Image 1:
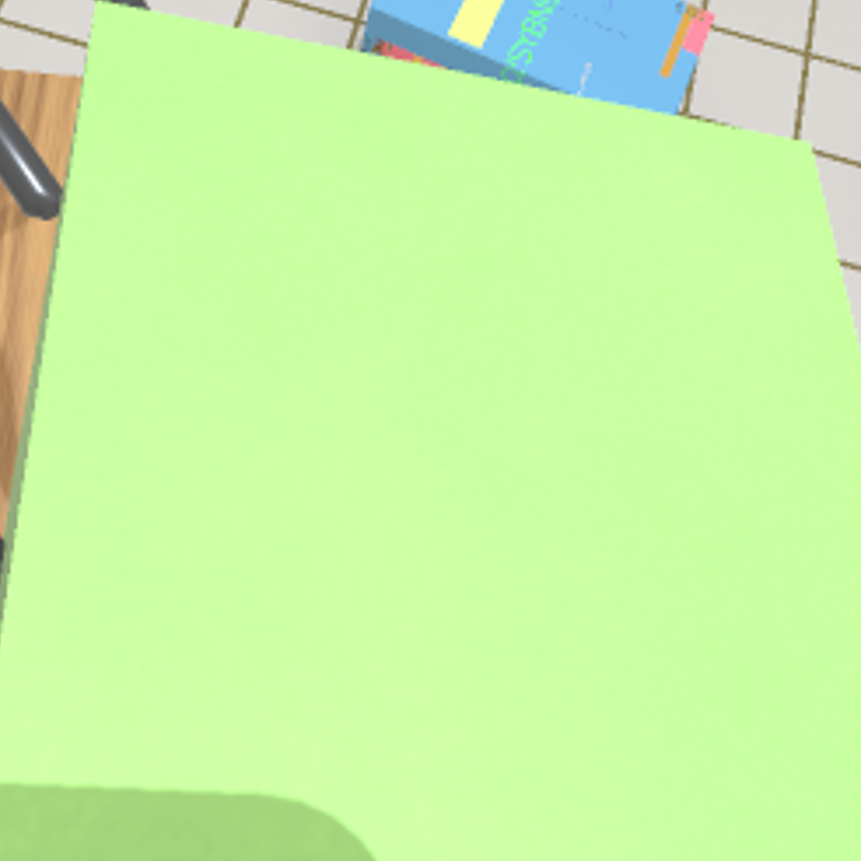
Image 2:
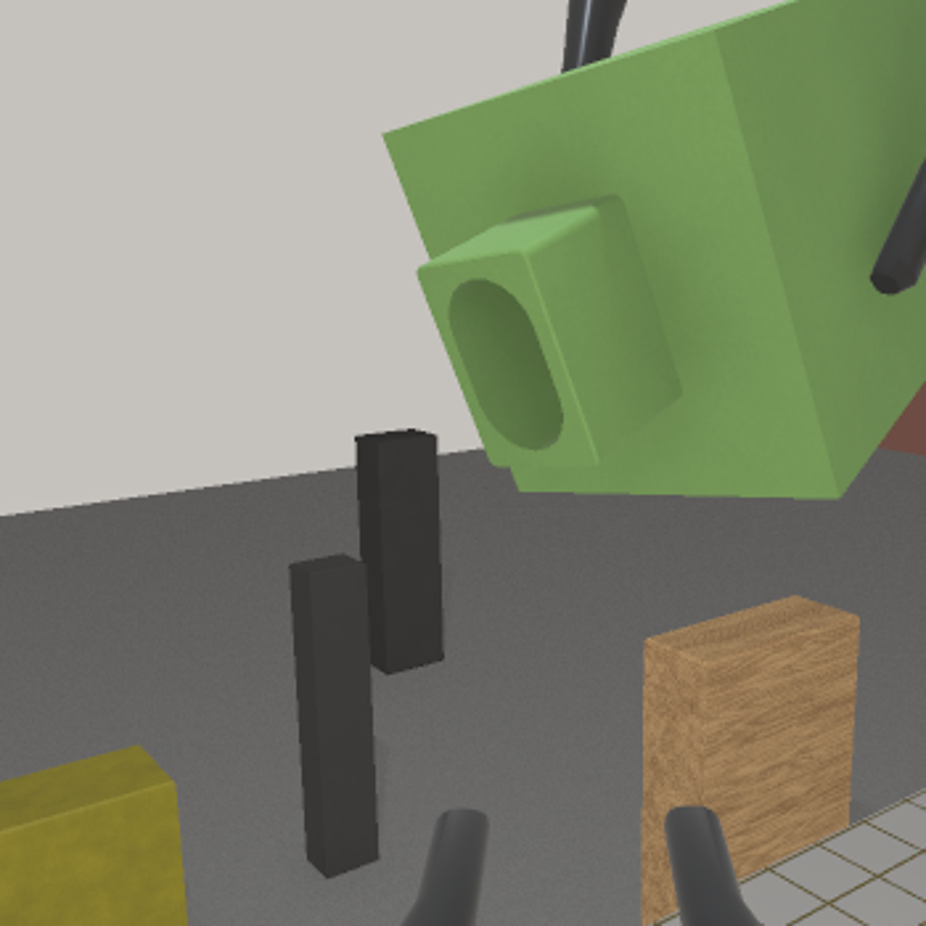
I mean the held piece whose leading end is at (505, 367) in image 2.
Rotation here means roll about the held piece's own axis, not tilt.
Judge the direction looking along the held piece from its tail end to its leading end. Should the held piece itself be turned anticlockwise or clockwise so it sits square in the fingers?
anticlockwise

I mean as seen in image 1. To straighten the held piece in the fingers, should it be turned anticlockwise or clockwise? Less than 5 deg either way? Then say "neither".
anticlockwise

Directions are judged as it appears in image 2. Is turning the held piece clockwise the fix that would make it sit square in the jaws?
yes

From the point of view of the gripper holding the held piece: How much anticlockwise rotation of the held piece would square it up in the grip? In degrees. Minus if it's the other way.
15

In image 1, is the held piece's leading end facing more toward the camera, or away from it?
away
